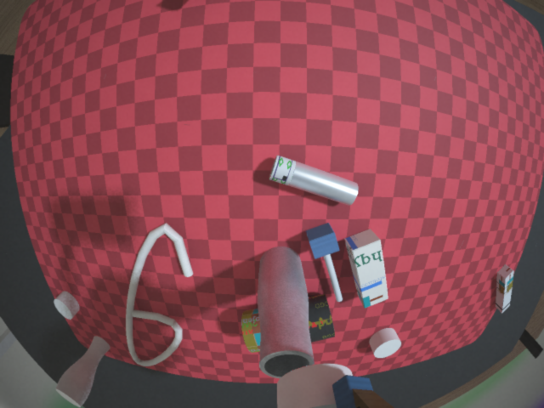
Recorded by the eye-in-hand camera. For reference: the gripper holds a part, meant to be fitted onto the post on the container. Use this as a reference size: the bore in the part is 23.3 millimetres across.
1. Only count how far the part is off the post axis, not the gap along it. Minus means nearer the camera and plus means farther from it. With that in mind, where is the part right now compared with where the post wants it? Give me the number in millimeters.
-4.0 mm
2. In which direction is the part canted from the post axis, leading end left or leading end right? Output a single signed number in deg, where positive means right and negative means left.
0
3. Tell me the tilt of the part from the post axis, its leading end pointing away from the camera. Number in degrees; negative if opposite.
0
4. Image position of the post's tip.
(287, 366)
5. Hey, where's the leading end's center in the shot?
(314, 382)
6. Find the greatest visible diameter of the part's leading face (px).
75 px
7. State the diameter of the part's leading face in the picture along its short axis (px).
33 px
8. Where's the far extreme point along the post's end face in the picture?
(289, 378)
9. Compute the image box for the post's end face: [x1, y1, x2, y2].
[260, 352, 313, 378]
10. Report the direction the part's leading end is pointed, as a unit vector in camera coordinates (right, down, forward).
[0.00, -0.31, 0.95]
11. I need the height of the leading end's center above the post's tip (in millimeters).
11.7 mm
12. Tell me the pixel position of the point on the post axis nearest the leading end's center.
(288, 390)
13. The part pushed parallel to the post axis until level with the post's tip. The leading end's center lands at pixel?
(311, 358)
